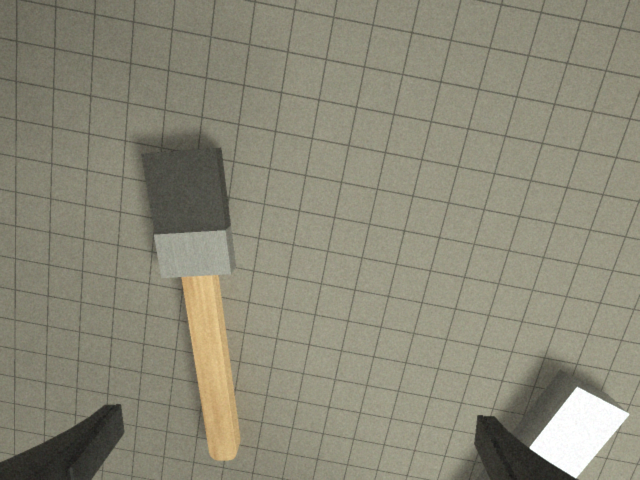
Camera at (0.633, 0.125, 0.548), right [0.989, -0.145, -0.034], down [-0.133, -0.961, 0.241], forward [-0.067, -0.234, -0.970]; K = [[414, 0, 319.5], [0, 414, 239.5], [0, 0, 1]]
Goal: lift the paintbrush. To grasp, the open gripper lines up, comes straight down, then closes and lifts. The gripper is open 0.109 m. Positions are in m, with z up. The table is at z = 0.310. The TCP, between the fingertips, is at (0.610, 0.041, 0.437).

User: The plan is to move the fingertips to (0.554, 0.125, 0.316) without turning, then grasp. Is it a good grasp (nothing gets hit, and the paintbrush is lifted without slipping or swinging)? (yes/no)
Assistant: yes
